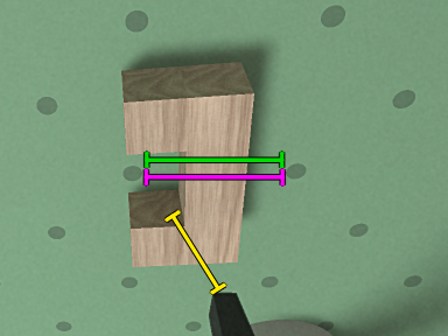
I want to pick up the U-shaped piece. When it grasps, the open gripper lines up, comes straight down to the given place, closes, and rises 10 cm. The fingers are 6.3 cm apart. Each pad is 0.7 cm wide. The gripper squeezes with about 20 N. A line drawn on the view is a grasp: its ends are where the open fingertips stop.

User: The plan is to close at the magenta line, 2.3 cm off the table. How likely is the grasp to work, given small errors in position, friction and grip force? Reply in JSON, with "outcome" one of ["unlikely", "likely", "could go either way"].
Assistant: {"outcome": "likely"}
